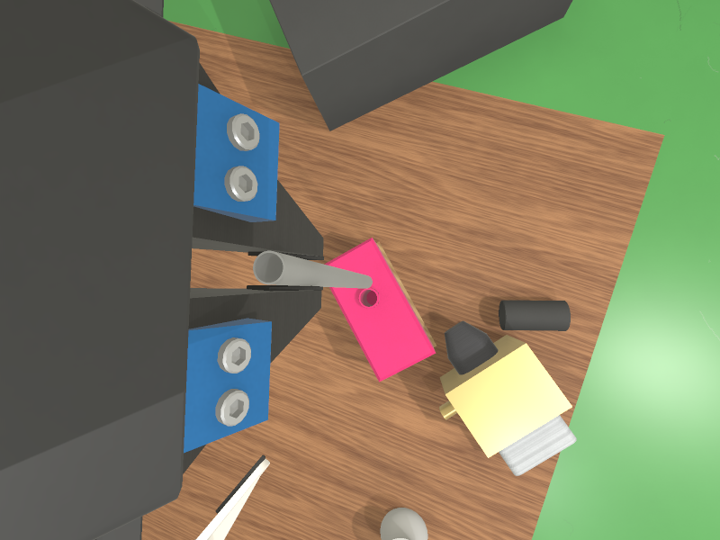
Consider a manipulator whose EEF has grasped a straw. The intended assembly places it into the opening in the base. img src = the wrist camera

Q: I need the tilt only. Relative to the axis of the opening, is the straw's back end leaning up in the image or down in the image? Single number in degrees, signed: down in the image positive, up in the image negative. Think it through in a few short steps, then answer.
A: Tip at (365, 281)
50 mm back along its center line: (345, 278)
If it were straight, that would be at (349, 277)
The difference has a component of 1.3 px down in the image
At about 2.59 px/mm, that's 1.3 / 2.59 = 0.5 mm
Its back end leans asin(0.5 / 50) = 1° that way, so its tip points up in the image
Final answer: +1

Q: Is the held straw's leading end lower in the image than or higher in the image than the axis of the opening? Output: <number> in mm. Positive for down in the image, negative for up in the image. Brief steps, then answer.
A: Tip at (365, 281), opening at (368, 298)
Gap along the axis ≈ 27.9 mm
Pushed straight in, it lands at (371, 283)
Its miss has a component of 14.7 px up in the image
Scale that way ≈ 1.7 px/mm
Offset = 14.7 / 1.7 = 8.6 mm
Final answer: -8.6

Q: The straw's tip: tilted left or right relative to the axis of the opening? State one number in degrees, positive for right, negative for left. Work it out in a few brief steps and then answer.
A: Tip at (365, 281)
50 mm back along its center line: (345, 278)
If it were straight, that would be at (349, 277)
The difference has a component of 4.5 px left
At about 2.56 px/mm, that's 4.5 / 2.56 = 1.8 mm
Its back end leans asin(1.8 / 50) = 2° that way, so its tip points right
Final answer: +2

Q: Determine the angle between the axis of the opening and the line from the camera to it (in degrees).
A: 7

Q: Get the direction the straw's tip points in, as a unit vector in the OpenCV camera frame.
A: [0.19, 0.05, 0.98]

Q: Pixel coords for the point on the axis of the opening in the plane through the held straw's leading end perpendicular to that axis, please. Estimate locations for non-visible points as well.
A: (362, 298)

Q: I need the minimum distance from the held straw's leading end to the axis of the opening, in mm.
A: 8.9
